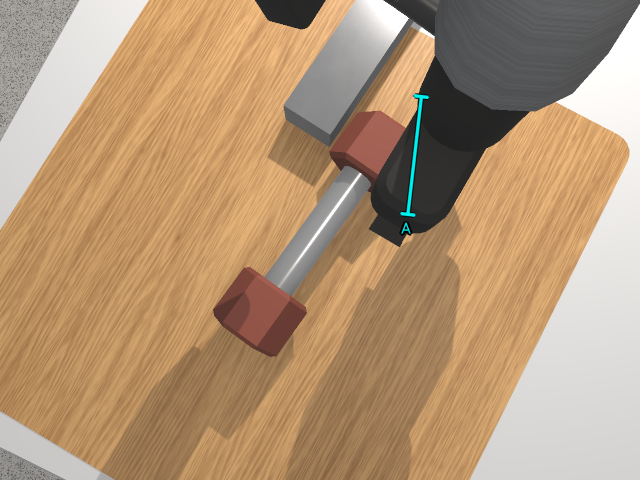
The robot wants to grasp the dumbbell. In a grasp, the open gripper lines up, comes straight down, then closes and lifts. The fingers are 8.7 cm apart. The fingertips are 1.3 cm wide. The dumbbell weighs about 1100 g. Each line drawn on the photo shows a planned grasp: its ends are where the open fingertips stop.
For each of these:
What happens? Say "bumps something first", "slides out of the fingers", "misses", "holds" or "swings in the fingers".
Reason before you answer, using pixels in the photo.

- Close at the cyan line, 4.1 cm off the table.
Open fingertips: (407, 214) and (421, 96)
Way in: clear.
The fingers overlap it by 0.7 cm from their tips.
They meet a corner or a slope.
That's too steep for friction to hold.
Answer: slides out of the fingers
